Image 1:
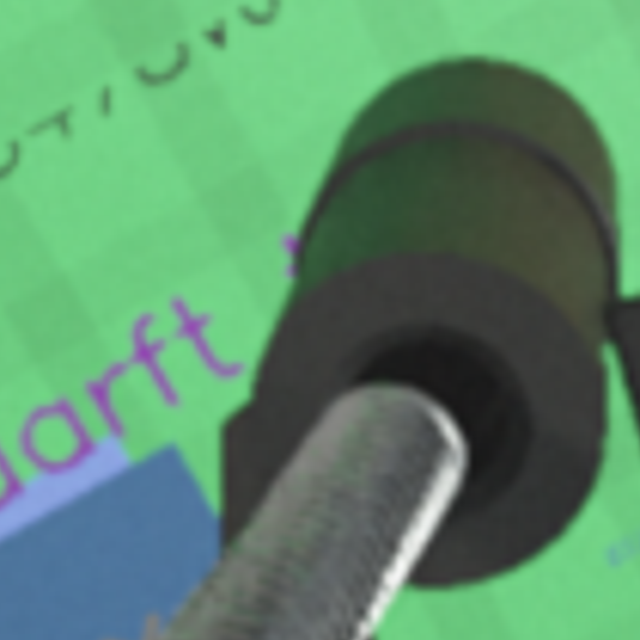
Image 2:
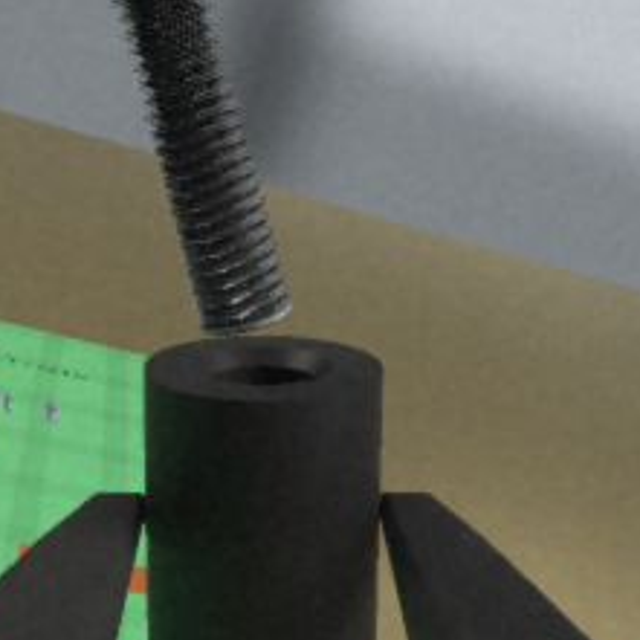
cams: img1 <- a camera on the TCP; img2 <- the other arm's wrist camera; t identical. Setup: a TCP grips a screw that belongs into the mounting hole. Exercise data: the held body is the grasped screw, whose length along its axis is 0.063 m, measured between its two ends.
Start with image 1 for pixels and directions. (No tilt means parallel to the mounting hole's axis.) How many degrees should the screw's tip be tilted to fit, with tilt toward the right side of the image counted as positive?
-11°

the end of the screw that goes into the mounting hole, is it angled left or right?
right

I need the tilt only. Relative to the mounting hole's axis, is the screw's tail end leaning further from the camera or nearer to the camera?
further

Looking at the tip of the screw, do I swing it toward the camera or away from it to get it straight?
Away

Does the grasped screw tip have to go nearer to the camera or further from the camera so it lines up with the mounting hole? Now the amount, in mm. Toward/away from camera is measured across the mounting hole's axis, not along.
nearer, 0.5 mm

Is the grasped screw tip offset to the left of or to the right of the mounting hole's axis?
left

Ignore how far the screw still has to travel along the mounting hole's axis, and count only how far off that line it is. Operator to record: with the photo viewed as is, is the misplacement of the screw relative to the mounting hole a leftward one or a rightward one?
Leftward
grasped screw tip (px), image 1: (394, 449)
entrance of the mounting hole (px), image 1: (424, 425)
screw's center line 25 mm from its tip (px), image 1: (285, 608)
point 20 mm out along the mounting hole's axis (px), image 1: (405, 520)
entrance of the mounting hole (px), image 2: (263, 364)
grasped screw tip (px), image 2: (247, 319)
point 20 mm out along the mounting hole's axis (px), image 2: (263, 202)
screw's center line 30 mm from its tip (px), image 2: (183, 77)
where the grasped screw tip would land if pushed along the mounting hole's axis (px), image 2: (247, 363)
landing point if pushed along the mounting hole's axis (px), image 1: (399, 425)

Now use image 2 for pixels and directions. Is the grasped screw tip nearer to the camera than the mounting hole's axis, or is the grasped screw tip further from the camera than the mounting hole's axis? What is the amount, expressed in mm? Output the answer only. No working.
further, 0.6 mm
